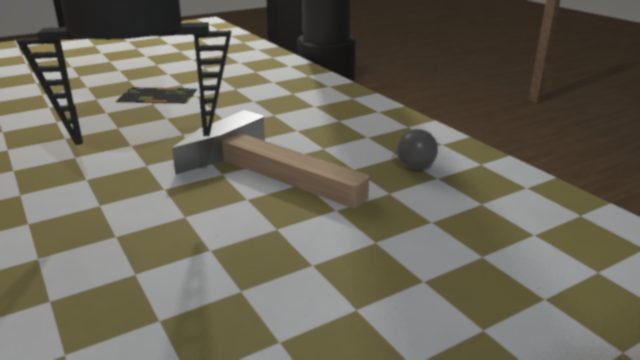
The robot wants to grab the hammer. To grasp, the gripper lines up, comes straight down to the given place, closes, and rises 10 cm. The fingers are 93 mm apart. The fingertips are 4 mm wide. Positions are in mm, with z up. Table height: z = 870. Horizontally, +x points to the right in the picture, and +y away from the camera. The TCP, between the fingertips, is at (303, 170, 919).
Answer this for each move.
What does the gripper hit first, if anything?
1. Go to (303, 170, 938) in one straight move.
Nothing
